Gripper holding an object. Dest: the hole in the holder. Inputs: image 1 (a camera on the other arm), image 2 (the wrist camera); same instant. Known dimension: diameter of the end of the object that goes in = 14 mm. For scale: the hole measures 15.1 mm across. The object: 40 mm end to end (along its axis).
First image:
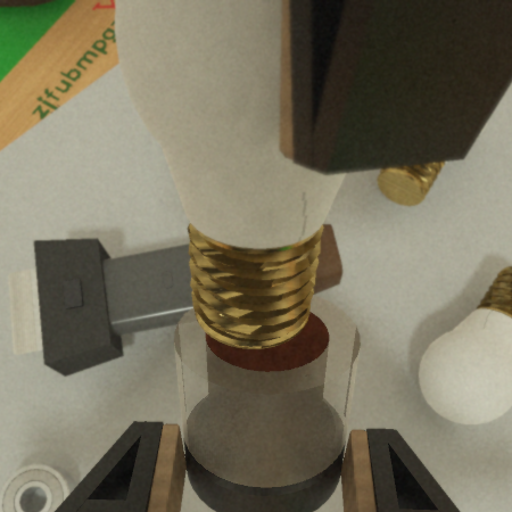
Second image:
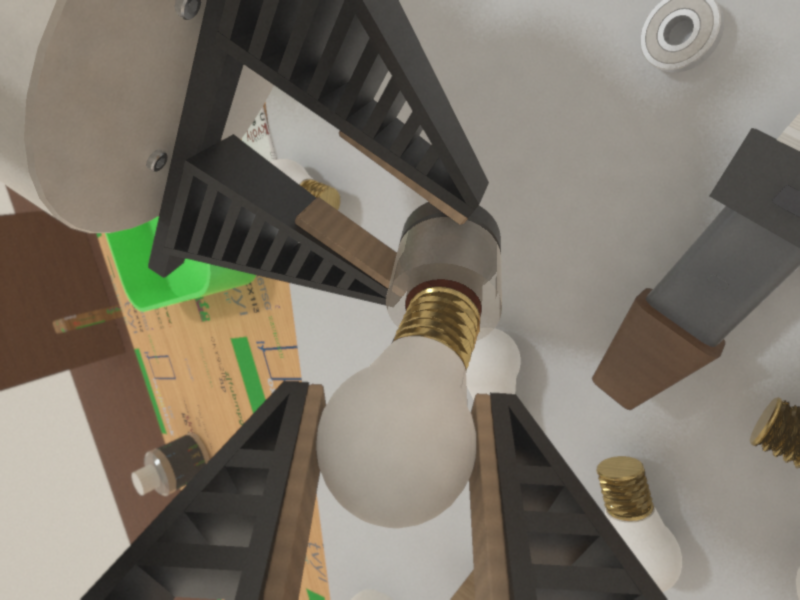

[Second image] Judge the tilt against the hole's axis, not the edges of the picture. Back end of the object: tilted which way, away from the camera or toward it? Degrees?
Toward the camera, 3°
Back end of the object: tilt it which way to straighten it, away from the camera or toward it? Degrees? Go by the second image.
Away from the camera, 3°
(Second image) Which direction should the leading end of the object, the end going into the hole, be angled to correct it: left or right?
left
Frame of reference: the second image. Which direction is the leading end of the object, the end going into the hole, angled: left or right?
right
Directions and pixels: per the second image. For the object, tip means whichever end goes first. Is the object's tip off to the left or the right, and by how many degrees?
The right, 10°
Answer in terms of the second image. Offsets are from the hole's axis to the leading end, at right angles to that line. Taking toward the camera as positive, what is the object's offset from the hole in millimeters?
1.9 mm
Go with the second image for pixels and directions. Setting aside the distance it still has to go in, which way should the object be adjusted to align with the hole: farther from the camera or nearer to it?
Farther
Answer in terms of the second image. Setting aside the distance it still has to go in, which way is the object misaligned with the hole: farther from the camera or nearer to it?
Nearer
